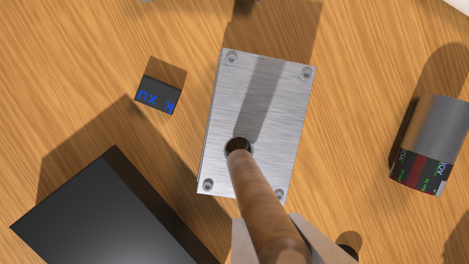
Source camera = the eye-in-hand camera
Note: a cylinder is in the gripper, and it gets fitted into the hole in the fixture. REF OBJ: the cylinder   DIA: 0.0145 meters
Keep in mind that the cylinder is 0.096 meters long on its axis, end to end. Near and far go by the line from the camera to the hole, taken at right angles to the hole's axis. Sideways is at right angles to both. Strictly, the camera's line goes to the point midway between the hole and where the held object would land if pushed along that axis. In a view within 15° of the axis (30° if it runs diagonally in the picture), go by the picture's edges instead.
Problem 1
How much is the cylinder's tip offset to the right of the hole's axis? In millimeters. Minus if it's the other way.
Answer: -2.1
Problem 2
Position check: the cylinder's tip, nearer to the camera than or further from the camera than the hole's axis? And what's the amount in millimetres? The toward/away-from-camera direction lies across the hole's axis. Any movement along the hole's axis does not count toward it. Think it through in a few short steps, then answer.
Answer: Tip at (239, 161), hole at (238, 150)
Gap along the axis ≈ 9.5 mm
Pushed straight in, it lands at (237, 156)
Its miss has a component of 5.1 px further from the camera
Scale that way ≈ 1.71 px/mm
Offset = 5.1 / 1.71 = 3.0 mm
Final answer: further, 3.0 mm
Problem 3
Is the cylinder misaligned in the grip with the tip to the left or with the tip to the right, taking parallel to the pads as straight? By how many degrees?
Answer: 0°
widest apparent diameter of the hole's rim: 27 px
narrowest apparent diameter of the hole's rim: 26 px
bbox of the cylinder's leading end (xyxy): [229, 151, 249, 170]
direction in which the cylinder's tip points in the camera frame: [-0.11, -0.19, 0.98]
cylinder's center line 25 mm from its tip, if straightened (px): (246, 176)
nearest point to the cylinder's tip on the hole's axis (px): (241, 154)
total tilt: 0°
